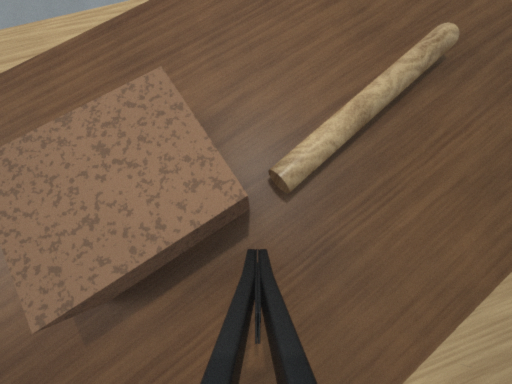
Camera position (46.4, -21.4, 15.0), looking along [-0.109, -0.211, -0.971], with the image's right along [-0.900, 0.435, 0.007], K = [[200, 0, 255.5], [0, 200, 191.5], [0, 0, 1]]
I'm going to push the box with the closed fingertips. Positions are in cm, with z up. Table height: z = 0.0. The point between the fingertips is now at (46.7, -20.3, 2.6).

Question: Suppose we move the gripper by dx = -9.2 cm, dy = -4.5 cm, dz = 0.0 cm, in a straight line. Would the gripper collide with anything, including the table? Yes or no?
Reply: No
